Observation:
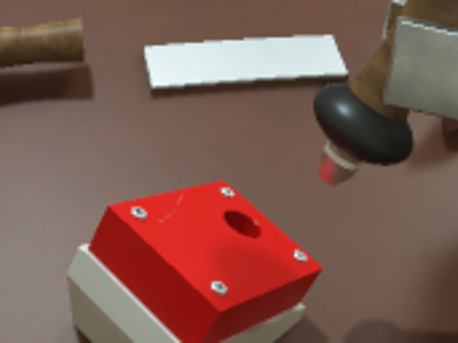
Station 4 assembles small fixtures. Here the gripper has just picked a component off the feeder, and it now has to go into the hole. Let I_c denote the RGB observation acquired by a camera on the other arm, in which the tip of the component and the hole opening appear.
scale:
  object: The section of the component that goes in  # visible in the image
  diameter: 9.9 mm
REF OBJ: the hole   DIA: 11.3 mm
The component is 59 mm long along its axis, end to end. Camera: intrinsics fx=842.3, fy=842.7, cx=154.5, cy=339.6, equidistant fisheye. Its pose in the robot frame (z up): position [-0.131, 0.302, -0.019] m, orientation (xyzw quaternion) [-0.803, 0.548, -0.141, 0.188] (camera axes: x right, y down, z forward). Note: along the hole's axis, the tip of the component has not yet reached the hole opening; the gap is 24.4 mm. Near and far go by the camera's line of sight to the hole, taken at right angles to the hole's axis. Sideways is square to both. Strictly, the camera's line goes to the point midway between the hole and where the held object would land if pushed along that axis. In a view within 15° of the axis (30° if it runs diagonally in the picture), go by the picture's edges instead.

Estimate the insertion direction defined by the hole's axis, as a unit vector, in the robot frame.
[-0.46, 0.23, -0.86]

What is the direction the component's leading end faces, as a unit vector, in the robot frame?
[-0.41, 0.24, -0.88]

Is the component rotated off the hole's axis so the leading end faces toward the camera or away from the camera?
away

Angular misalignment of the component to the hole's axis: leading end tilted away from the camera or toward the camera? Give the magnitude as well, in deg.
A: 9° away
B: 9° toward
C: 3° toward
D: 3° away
D

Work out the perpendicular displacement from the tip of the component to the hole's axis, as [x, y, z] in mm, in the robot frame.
[4.1, 12.1, 1.1]

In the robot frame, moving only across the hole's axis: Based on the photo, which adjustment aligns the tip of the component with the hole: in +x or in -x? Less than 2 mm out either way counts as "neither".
+x

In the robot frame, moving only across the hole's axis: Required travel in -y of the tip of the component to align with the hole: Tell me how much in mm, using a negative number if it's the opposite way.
-12.1

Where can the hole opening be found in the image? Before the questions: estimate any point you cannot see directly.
[243, 223]

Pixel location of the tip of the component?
[327, 179]

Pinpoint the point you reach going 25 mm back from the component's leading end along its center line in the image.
[379, 99]

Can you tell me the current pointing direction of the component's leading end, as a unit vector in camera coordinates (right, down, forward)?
[-0.39, 0.66, 0.64]

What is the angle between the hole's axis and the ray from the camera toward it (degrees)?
63

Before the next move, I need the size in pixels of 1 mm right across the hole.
3.8

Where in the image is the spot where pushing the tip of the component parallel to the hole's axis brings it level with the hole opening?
[281, 252]

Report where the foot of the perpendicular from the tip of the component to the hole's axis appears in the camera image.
[286, 149]

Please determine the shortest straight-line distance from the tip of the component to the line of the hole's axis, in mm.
12.8
